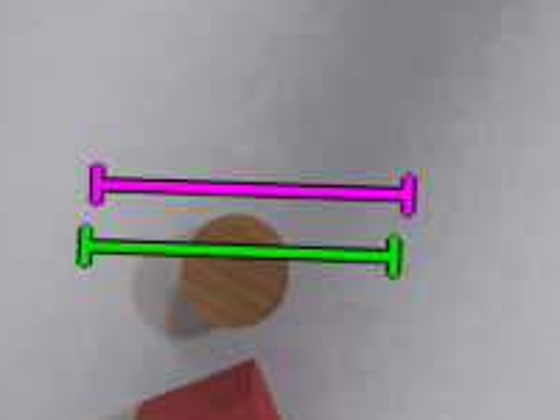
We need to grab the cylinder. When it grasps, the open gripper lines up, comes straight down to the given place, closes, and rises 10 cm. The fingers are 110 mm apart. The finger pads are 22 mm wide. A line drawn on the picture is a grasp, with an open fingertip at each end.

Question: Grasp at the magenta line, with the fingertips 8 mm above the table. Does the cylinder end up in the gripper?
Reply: No
